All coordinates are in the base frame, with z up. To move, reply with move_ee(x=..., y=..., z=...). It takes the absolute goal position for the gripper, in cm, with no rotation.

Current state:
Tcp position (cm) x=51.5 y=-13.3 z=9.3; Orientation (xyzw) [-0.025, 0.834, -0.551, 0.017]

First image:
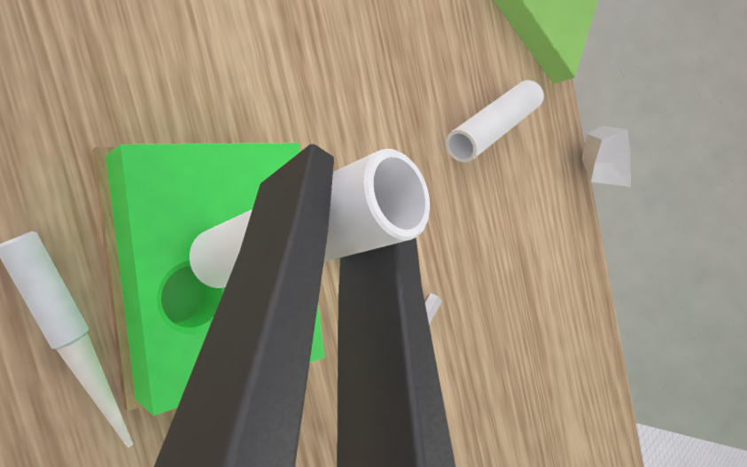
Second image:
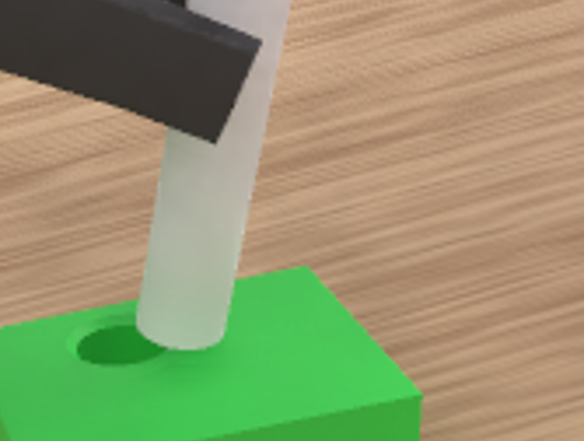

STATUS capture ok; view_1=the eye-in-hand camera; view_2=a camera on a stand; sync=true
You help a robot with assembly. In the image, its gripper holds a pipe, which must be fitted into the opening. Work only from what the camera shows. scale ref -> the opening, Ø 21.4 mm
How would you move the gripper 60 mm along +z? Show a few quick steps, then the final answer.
Now at x=51.5 y=-13.3 z=9.3
Move by x=0.0 y=0.0 z=6.0
x: 51.5 + 0.0 = 51.5
y: -13.3 + 0.0 = -13.3
z: 9.3 + 6.0 = 15.3
Final answer: move_ee(x=51.5, y=-13.3, z=15.3)
